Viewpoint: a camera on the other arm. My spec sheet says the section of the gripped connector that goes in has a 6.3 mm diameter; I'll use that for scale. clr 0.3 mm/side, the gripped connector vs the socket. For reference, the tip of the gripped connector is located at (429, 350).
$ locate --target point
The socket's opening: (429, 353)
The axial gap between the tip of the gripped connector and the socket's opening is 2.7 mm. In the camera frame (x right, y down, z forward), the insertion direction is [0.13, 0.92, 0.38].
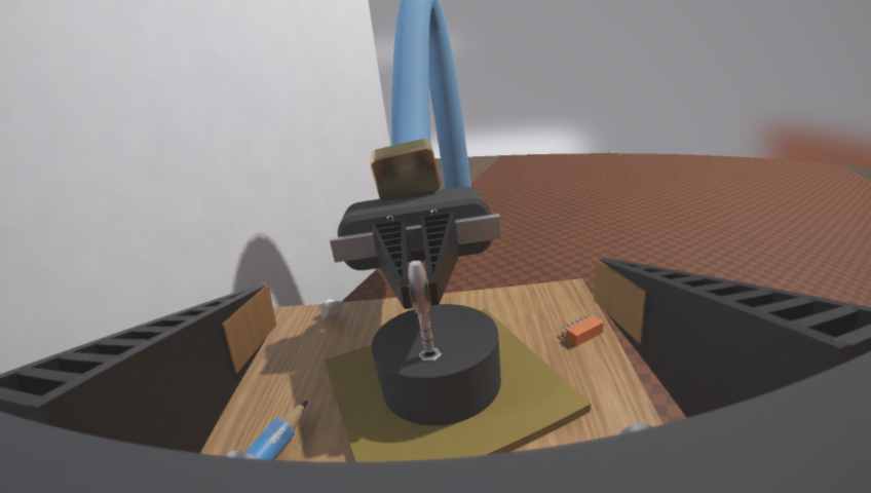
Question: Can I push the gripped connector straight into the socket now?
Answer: Yes. It's lined up and straight, so push it straight in.

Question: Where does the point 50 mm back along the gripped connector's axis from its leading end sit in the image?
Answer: (417, 279)

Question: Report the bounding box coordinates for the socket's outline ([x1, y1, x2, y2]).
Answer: [424, 350, 435, 356]

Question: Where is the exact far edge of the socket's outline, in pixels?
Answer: (429, 350)

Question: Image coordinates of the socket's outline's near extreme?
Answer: (430, 356)

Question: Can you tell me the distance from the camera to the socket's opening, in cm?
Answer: 26.7 cm

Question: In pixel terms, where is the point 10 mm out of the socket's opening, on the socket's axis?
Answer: (427, 340)

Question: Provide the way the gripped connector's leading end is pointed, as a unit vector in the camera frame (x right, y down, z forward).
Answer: [0.13, 0.92, 0.38]

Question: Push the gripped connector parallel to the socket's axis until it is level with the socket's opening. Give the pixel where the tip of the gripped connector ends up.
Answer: (429, 353)

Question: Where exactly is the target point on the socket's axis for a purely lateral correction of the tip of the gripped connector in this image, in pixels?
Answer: (429, 350)
